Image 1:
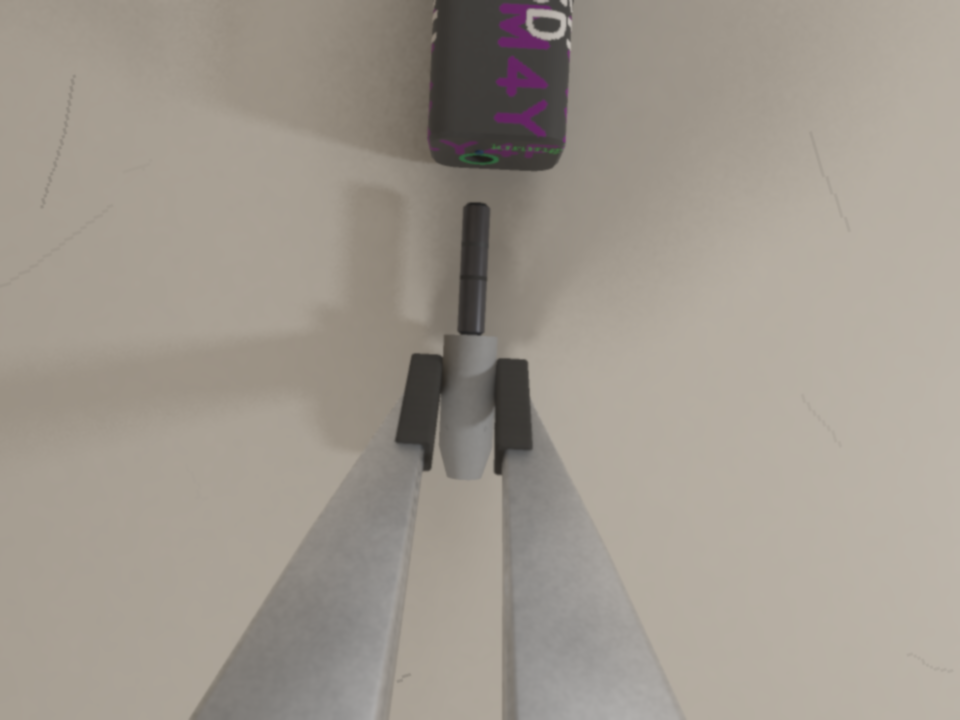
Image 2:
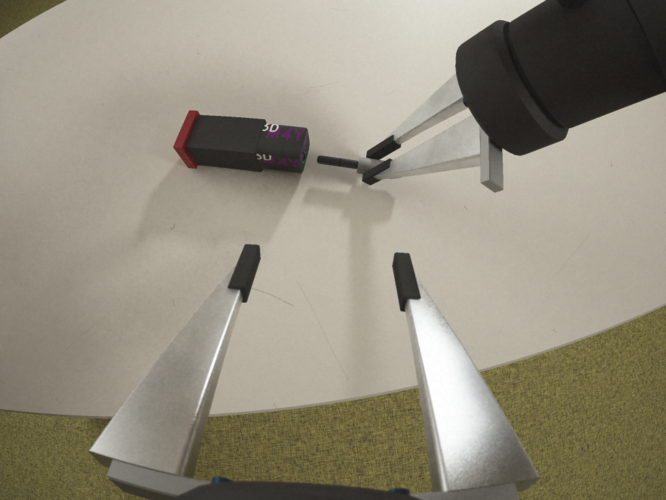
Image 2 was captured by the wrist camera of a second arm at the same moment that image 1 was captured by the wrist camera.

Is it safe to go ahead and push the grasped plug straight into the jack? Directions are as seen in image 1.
Yes. It's lined up and straight, so push it straight in.
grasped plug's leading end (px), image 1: (476, 203)
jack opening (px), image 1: (478, 158)
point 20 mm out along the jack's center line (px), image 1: (474, 247)
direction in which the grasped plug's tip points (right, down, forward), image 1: [0.05, -1.00, -0.02]
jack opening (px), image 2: (304, 157)
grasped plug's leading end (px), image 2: (317, 159)
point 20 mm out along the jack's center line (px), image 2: (330, 161)
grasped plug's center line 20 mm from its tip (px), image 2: (344, 163)
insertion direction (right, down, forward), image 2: [-0.98, -0.16, 0.08]
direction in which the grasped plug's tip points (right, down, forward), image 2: [-0.98, -0.16, 0.08]
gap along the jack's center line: 10 mm
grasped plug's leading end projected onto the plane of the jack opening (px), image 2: (304, 157)
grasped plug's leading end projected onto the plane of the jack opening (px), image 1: (479, 159)
